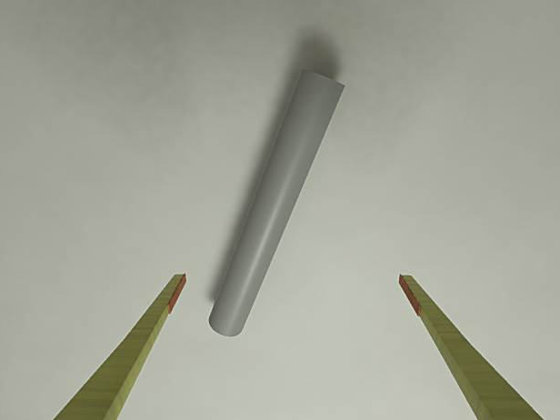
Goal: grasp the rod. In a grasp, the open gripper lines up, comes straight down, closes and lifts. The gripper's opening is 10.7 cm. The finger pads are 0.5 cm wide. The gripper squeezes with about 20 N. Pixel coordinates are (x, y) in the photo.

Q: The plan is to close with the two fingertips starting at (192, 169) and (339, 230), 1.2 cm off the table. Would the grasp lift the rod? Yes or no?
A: Yes
